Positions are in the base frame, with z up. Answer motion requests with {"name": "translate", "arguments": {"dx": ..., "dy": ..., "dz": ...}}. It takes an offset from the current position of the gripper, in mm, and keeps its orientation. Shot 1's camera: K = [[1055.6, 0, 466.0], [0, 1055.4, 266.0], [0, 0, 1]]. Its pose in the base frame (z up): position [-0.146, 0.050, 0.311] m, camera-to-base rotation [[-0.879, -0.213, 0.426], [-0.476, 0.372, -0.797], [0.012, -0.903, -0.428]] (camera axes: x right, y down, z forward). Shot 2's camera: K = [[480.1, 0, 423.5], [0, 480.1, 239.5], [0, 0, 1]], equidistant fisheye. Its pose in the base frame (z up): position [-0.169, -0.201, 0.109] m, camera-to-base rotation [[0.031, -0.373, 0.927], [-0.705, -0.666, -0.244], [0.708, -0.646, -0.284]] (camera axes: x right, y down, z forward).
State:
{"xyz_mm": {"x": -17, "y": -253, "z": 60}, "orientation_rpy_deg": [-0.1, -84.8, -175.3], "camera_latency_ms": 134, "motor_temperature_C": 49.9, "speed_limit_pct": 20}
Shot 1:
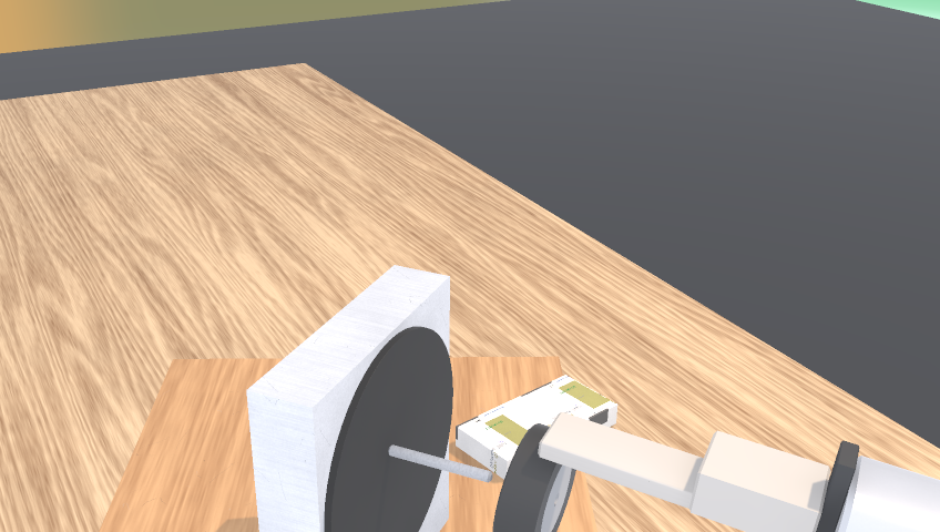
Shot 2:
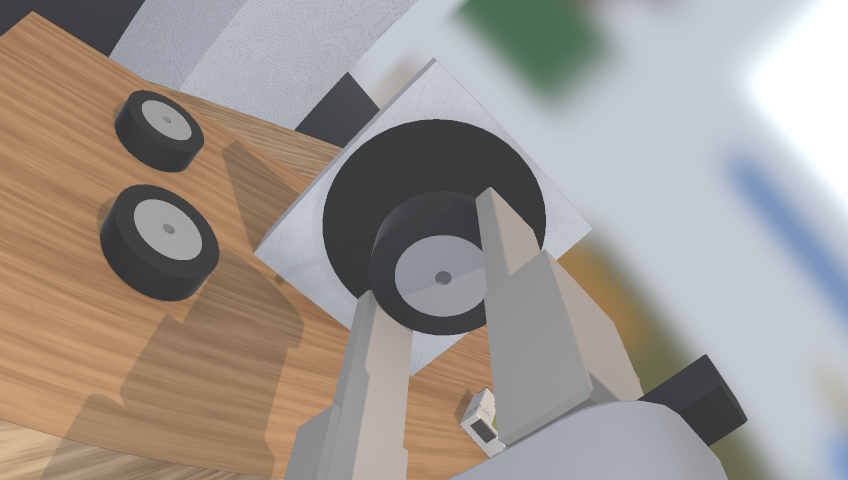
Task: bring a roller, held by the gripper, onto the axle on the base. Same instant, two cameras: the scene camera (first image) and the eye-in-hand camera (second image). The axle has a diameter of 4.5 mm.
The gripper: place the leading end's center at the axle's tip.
{"name": "translate", "arguments": {"dx": 13, "dy": -4, "dz": -3}}
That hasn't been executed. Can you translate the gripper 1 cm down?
{"name": "translate", "arguments": {"dx": 0, "dy": 0, "dz": -10}}
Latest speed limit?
20%
